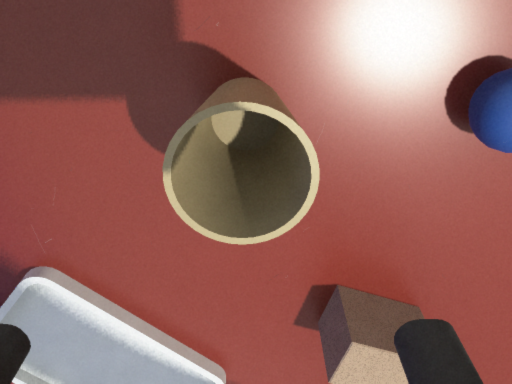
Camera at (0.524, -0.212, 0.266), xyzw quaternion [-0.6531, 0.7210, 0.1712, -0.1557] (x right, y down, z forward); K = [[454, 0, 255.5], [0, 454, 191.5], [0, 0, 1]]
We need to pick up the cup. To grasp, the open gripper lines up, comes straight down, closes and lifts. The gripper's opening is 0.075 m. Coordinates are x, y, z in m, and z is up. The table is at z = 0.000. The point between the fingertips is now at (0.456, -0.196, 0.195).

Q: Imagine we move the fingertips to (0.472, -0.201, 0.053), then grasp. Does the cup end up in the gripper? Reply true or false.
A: false

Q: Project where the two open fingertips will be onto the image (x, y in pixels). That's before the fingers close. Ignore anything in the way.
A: (165, 89) and (324, 87)
